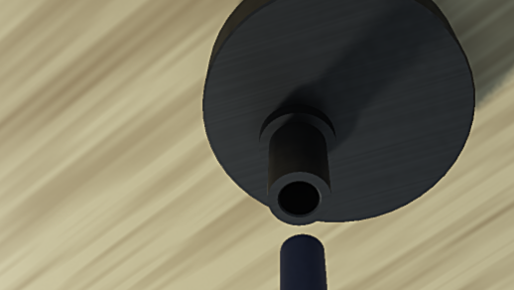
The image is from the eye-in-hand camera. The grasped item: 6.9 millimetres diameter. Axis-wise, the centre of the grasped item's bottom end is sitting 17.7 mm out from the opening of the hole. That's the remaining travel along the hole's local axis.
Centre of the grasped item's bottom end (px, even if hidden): [302, 249]
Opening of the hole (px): [299, 199]
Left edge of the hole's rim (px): [279, 200]
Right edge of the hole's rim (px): [319, 198]
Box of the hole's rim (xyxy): [279, 182, 319, 216]
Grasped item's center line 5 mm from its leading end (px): [303, 271]
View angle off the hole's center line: 36 deg
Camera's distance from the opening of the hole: 13.9 cm
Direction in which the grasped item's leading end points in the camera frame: [-0.01, -0.39, 0.92]
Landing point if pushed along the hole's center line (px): [299, 183]
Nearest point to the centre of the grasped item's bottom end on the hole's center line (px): [301, 266]
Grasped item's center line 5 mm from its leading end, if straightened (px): [302, 271]

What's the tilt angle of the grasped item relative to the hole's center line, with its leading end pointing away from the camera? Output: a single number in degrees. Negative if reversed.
0

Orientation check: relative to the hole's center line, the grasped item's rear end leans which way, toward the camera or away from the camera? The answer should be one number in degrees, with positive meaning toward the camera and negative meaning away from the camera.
0

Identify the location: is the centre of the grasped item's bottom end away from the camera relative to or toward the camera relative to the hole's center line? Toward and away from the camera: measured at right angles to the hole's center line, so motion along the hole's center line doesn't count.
Toward
